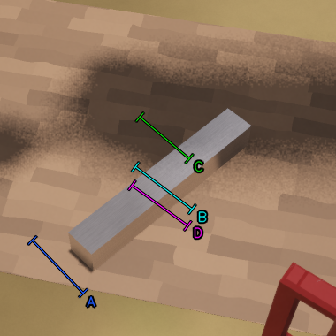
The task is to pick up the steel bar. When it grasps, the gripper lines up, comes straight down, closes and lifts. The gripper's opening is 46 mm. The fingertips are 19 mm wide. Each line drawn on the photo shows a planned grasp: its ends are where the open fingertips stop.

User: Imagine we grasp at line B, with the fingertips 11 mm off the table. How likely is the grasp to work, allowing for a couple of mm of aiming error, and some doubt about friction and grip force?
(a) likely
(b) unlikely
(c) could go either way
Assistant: a
